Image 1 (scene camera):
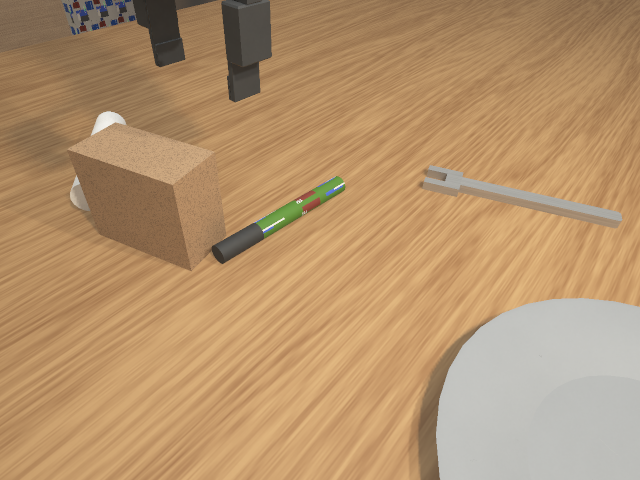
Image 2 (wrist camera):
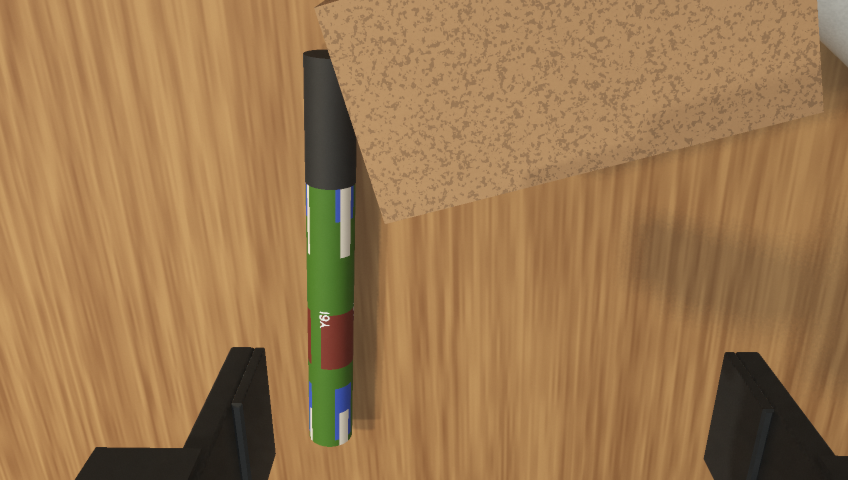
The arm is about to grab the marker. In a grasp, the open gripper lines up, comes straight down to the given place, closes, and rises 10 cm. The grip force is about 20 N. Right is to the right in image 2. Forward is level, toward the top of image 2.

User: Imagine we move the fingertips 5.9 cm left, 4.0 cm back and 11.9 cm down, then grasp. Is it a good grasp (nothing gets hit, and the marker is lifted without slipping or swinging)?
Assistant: Yes.

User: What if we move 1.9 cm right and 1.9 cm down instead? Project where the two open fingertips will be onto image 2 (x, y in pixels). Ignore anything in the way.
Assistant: (388, 342) and (776, 345)

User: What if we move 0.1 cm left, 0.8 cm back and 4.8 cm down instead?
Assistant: (312, 308) and (632, 311)

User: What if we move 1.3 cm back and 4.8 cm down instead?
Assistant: (317, 324) and (633, 327)

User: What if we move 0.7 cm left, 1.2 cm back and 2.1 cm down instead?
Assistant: (264, 388) and (634, 392)

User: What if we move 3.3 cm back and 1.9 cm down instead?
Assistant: (302, 474) and (656, 478)

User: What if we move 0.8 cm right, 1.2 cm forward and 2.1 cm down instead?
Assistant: (327, 286) and (724, 289)

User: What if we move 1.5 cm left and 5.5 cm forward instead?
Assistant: (134, 81) and (671, 84)
